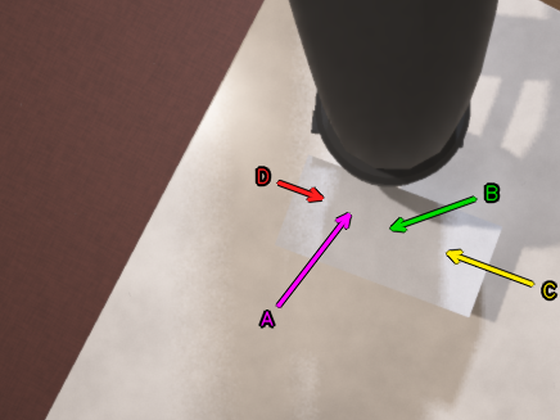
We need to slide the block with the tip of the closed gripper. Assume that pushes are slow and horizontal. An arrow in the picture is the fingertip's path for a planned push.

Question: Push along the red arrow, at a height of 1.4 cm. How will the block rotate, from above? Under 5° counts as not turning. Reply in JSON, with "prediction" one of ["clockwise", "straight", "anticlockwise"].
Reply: {"prediction": "straight"}
